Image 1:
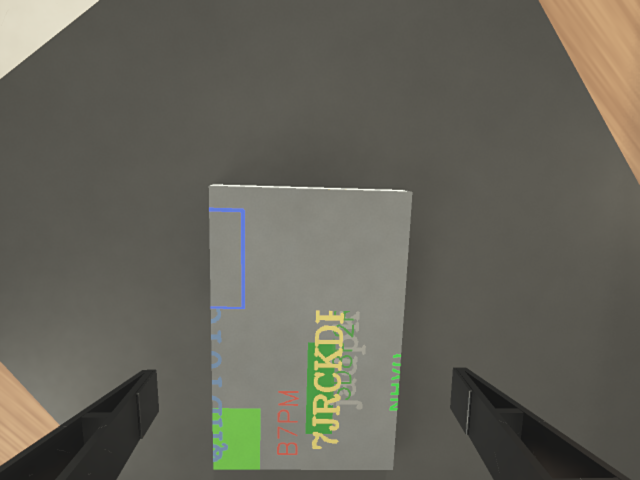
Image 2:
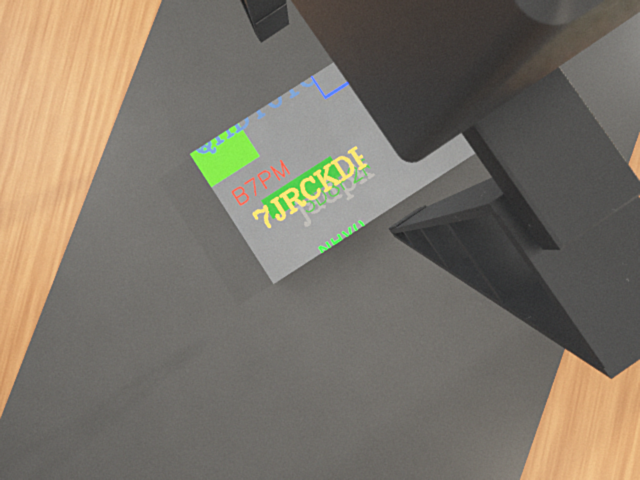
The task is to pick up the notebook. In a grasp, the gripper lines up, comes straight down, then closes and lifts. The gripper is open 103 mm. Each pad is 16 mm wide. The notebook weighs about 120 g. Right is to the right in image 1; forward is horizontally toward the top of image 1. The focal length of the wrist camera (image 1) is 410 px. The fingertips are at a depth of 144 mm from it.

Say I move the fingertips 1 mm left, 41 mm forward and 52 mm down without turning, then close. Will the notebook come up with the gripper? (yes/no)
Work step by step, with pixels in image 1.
Open fingertips: (191, 245) and (415, 246)
Their height above the table: 6 mm
Way in: clear.
The fingers overlap it by 5 mm from their tips.
Width at the pads: 88 mm
Once gripped, the pads press on it head-on.
Weight: about 120 g
Center of mass: (307, 333), 43 mm horizontally from the middle of where it's gripped
The pads can hold that.
Answer: yes
